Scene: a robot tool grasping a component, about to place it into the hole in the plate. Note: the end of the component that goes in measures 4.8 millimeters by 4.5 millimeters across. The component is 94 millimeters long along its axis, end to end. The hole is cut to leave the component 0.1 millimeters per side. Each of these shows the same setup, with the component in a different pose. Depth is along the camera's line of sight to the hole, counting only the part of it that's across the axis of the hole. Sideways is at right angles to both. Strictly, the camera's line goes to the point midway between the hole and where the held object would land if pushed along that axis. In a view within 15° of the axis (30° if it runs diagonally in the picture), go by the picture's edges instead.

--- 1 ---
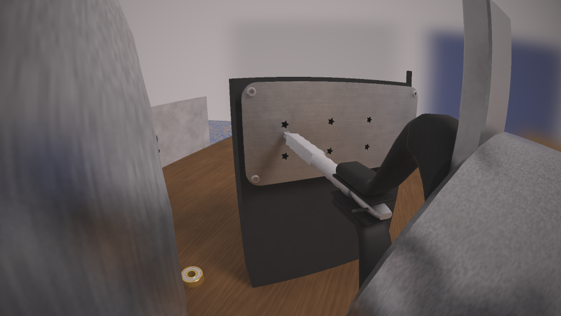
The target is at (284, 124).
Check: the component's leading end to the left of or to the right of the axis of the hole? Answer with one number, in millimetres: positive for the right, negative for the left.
1
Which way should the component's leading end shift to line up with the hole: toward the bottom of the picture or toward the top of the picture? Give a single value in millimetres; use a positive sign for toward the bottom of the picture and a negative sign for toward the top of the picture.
-6
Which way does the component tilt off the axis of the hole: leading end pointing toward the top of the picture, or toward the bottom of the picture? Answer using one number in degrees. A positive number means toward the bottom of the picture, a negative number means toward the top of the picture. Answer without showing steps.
-1.8
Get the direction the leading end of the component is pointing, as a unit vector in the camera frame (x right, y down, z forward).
[-0.30, -0.34, 0.89]

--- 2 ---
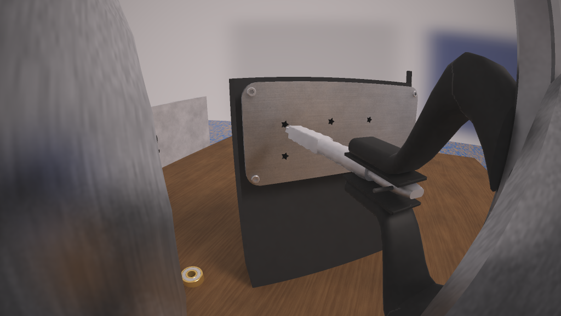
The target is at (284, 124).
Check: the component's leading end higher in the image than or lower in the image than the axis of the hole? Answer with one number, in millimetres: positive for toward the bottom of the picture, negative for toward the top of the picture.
1
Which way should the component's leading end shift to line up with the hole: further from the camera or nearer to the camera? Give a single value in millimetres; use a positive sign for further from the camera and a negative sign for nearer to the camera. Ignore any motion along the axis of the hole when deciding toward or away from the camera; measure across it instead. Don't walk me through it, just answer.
2
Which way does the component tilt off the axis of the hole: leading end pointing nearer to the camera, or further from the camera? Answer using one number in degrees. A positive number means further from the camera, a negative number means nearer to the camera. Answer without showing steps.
2.2
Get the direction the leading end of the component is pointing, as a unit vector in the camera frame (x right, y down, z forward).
[-0.29, -0.26, 0.92]

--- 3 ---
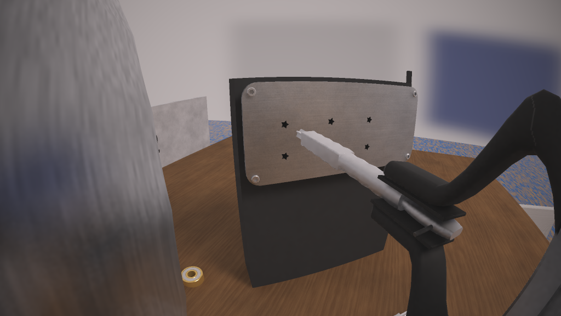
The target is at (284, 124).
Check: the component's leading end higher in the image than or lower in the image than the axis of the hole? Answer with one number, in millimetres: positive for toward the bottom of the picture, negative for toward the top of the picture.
0
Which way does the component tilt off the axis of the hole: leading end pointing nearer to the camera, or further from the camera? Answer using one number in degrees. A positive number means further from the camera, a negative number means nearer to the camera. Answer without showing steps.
-0.1
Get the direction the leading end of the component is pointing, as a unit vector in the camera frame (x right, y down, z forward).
[-0.30, -0.31, 0.90]

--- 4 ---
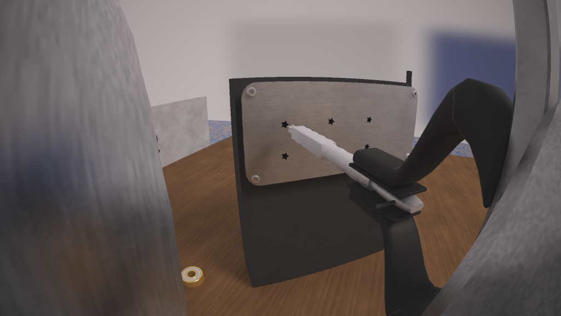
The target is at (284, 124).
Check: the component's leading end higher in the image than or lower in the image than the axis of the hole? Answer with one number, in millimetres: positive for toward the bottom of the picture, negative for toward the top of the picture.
0
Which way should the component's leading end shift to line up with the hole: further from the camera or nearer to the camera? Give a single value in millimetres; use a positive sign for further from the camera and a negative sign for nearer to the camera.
0
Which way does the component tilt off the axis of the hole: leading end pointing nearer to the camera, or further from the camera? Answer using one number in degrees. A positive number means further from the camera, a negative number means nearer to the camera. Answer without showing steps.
0.0
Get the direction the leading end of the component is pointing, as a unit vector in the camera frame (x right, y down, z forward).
[-0.30, -0.32, 0.90]

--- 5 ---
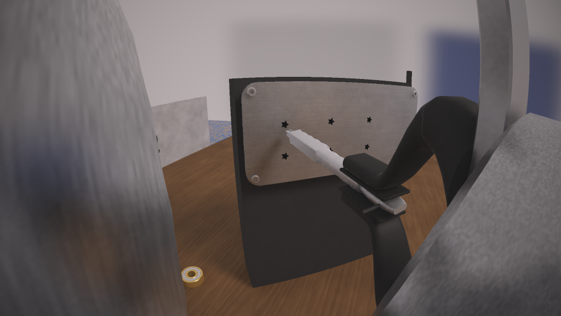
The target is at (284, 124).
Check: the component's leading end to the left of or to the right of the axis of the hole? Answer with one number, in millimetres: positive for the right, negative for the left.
1
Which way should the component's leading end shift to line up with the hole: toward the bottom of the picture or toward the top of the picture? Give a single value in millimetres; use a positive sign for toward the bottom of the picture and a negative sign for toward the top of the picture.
-4
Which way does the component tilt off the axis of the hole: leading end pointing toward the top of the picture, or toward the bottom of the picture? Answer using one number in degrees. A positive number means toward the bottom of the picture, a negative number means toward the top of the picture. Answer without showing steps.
0.0
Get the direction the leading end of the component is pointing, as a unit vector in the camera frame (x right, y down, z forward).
[-0.30, -0.32, 0.90]

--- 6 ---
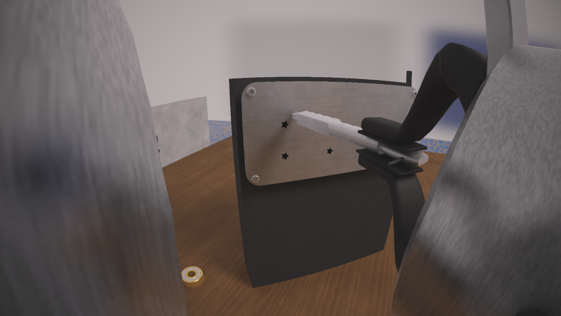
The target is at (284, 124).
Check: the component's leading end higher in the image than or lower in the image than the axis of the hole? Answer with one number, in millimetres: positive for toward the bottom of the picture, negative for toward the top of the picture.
-8
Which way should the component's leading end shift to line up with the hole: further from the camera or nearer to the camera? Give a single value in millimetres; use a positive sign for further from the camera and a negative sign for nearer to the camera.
-2
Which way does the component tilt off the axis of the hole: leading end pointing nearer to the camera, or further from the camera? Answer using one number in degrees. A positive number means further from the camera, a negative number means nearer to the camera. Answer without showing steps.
-1.7
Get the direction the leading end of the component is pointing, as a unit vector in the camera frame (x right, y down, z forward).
[-0.34, -0.29, 0.89]

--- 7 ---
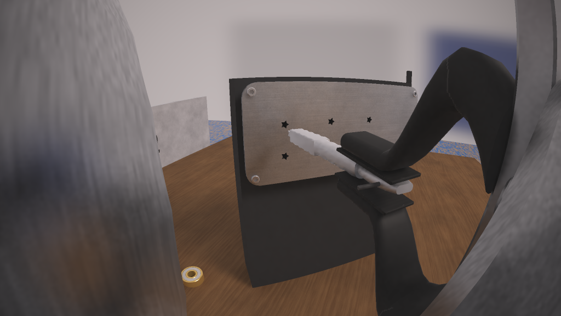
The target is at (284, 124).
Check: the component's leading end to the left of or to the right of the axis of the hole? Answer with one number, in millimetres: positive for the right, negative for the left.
0
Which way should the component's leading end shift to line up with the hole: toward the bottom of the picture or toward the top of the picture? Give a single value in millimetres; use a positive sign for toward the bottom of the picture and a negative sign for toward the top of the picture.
-2
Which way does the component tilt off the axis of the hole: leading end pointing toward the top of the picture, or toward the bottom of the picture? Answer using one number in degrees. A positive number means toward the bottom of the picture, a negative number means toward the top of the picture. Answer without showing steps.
5.7
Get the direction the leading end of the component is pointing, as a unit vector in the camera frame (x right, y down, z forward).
[-0.23, -0.23, 0.95]

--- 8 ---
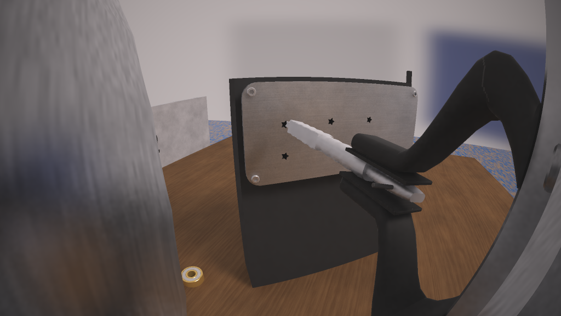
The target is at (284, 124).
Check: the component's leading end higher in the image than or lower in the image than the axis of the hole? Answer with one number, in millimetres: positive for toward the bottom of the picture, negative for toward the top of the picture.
-1
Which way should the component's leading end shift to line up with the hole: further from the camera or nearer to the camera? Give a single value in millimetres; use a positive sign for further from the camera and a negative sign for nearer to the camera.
4
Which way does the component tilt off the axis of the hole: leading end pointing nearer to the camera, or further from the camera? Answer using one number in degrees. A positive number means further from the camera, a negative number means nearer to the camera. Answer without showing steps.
2.8
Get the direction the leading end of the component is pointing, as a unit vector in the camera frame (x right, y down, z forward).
[-0.26, -0.29, 0.92]
